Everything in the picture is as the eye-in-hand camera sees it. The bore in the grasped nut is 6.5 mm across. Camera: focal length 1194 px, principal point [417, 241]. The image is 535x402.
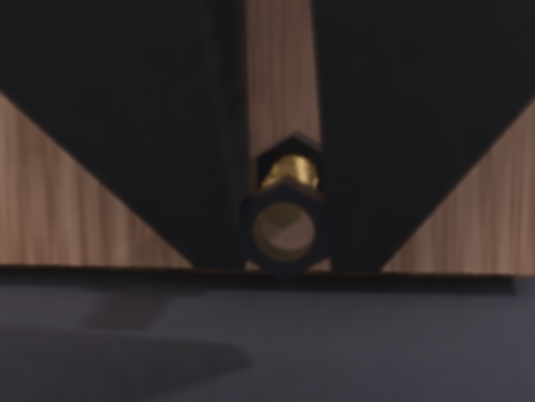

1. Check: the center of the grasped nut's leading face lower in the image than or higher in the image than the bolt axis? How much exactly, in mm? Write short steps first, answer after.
Leading end at [289, 221], bolt at [280, 203]
Gap along the axis ≈ 8.4 mm
Pushed straight on, it lands at [296, 205]
Its miss has a component of 2.1 px down in the image
Scale that way ≈ 8.25 px/mm
Offset = 2.1 / 8.25 = 0.3 mm
=> lower, 0.3 mm
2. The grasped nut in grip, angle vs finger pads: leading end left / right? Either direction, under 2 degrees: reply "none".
none
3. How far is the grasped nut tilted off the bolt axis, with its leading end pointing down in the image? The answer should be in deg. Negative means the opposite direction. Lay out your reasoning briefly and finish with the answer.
Leading end at [289, 221]
10 mm back along its center line: [278, 243]
If it were straight, that would be at [278, 243]
The difference has a component of 0.0 px up in the image
At about 9.36 px/mm, that's 0.0 / 9.36 = 0.0 mm
Its rear end leans asin(0.0 / 10) = 0° that way
=> 0
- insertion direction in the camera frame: [0.00, -0.25, 0.97]
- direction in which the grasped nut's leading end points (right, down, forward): [0.00, -0.25, 0.97]
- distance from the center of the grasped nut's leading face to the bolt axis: 1.9 mm
